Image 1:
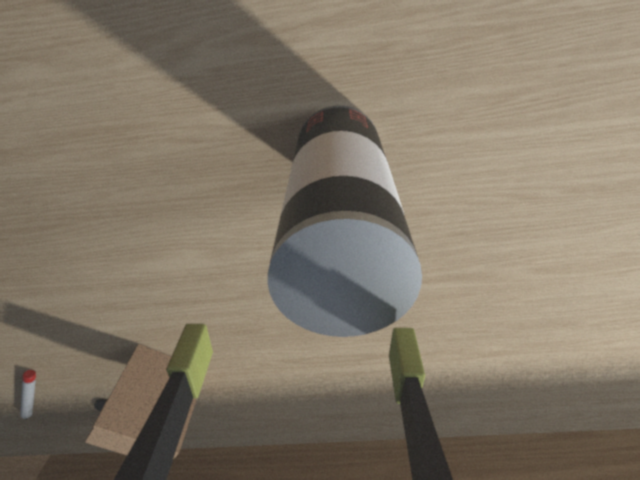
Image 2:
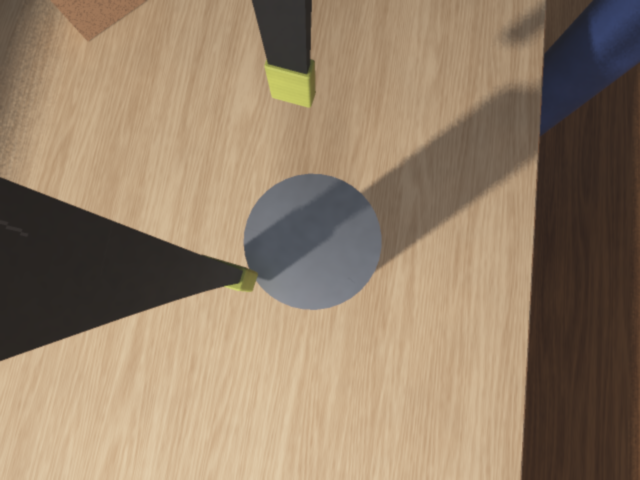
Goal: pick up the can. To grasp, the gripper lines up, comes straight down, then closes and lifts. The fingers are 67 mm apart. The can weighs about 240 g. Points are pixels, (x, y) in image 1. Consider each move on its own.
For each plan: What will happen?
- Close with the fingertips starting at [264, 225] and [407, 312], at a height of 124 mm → It's held firmly, and lifts cleanly.
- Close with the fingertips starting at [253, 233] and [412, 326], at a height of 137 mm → The fingers miss it, and close on air.
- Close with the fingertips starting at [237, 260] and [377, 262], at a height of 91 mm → A finger hits the can on the way in.
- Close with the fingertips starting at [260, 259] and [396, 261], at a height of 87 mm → It slips out as the fingers close.
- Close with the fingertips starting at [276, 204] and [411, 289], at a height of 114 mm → It's held firmly, and lifts cleanly.
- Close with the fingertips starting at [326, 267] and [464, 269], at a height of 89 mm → A finger hits the can on the way in.
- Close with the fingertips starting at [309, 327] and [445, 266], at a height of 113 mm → It slips out as the fingers close.
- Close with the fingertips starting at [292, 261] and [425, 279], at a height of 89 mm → A finger catches its edge, and pushes it aside.
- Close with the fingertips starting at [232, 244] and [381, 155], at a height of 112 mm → It slips out as the fingers close.
